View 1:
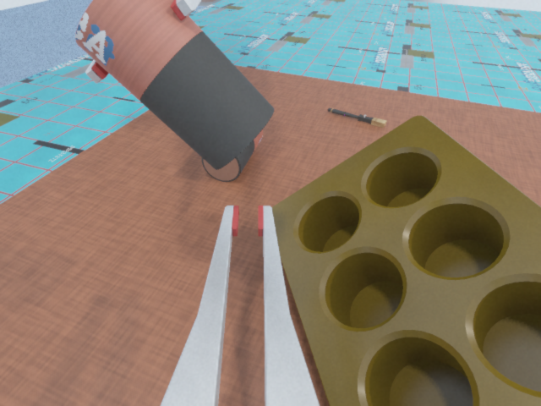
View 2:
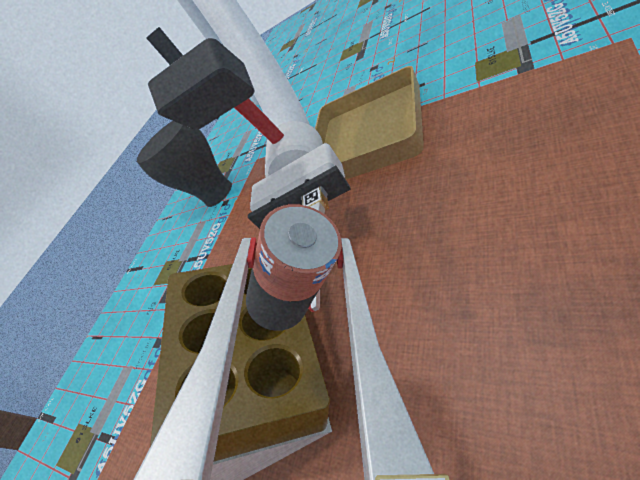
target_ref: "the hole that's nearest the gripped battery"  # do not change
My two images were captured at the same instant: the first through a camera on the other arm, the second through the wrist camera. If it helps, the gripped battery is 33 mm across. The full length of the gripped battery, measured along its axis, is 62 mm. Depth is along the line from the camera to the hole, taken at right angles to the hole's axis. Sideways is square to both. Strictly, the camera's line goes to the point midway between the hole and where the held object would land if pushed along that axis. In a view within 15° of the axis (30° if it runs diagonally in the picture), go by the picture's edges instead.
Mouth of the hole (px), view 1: (325, 220)
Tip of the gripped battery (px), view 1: (244, 139)
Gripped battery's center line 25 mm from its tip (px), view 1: (195, 90)
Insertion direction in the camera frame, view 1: [0.52, 0.56, 0.65]
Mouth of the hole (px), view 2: (273, 369)
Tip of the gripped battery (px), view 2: (277, 300)
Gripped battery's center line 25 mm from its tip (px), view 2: (285, 279)
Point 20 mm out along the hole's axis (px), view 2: (271, 352)
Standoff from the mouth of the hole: 65.9 mm
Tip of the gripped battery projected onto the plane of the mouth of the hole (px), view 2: (282, 366)
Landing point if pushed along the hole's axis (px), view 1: (316, 227)
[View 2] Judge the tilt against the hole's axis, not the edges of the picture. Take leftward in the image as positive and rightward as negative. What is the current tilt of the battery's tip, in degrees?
11°
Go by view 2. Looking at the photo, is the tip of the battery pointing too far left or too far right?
It's pointing too far left.
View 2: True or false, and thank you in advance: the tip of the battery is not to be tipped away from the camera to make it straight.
True
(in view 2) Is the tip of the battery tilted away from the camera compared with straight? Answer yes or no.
yes
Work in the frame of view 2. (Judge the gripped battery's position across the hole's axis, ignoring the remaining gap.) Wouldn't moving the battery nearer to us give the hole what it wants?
Yes
